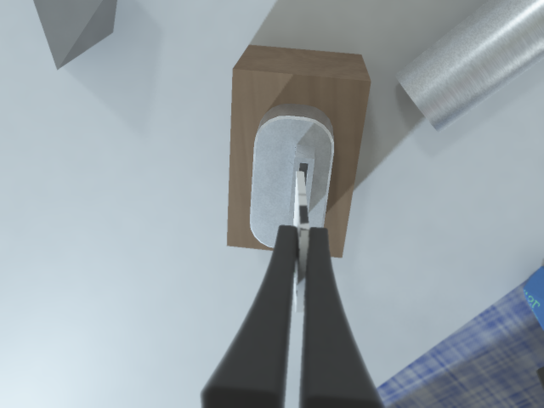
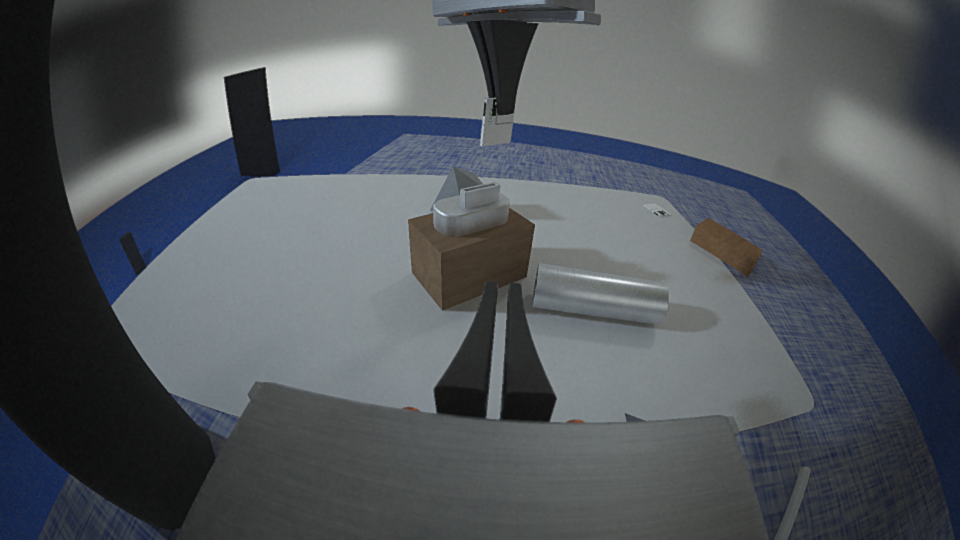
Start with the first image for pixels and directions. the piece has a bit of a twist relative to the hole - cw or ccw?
ccw
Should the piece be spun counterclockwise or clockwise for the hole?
Clockwise
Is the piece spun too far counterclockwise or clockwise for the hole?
Counterclockwise
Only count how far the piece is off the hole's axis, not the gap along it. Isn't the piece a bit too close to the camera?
Yes
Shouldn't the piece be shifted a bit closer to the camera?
No
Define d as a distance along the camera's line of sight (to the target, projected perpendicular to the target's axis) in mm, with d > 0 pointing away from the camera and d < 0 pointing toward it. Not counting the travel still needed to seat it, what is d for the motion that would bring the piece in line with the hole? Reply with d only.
10.4
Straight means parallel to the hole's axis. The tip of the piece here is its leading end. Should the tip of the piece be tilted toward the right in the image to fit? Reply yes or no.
yes
